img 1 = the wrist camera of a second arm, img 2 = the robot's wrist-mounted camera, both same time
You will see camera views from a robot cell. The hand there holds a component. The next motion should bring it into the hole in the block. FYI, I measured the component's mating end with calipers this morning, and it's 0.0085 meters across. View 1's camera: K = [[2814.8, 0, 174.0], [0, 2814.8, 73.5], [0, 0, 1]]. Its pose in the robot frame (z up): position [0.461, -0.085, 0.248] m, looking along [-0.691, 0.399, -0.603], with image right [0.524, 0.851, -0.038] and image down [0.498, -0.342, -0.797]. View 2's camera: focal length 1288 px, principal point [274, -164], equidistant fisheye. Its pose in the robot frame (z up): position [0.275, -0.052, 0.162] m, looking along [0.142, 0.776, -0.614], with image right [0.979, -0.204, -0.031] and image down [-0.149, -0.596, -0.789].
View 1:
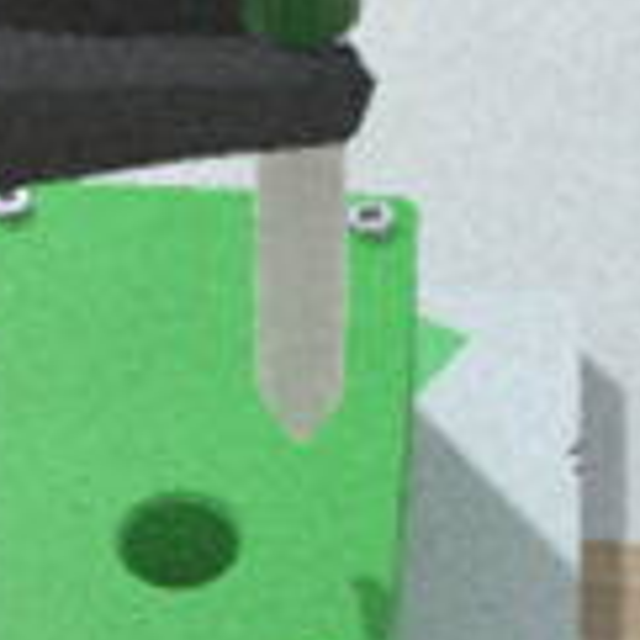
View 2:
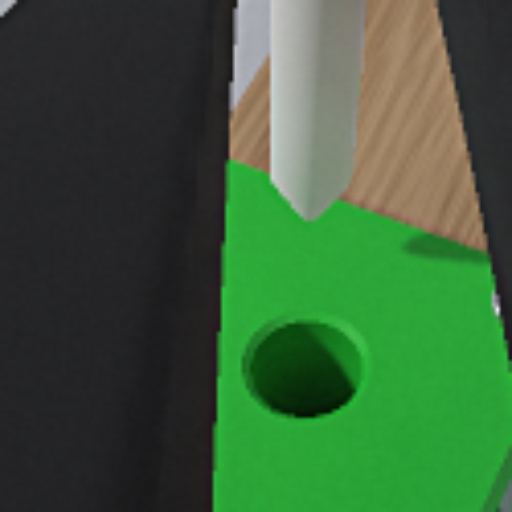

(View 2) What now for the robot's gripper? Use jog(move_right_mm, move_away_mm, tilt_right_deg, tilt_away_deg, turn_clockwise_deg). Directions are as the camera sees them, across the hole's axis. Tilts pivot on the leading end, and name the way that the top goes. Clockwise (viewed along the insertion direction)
jog(-0.6, -13.0, -2, 0, 0)
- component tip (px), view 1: [300, 435]
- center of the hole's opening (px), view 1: [180, 539]
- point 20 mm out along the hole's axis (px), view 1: [172, 395]
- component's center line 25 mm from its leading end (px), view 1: [300, 251]
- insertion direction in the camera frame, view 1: [0.04, 0.80, 0.60]
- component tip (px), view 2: [309, 212]
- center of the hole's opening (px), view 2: [306, 364]
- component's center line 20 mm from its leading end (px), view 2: [314, 91]
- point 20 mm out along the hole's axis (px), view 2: [304, 264]
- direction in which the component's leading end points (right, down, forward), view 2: [-0.01, 0.79, 0.62]
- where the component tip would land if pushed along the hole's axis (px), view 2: [310, 264]
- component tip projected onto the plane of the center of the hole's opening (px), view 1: [301, 508]
